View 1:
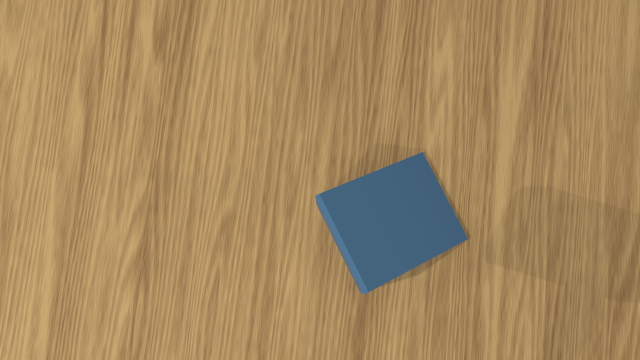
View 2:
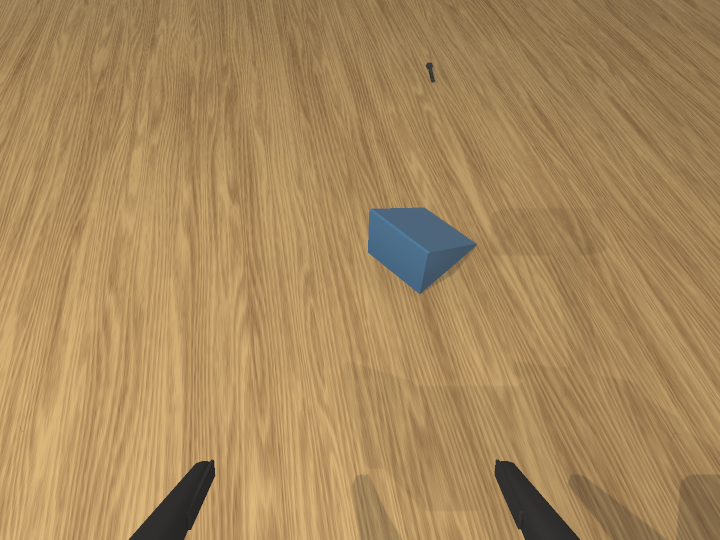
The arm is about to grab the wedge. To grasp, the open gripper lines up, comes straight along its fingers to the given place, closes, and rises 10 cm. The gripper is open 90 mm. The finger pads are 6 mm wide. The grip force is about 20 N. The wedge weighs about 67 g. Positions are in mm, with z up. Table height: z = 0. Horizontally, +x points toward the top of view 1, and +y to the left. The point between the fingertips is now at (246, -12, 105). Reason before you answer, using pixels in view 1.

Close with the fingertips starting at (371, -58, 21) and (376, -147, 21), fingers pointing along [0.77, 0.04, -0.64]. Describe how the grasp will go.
Open fingertips: (286, 278) and (472, 268)
Their height above the table: 21 mm
Way in: clear.
The fingers overlap it by 14 mm from their tips.
They meet a corner or a slope.
That's too steep for friction to hold.
Answer: It slips out as the fingers close.
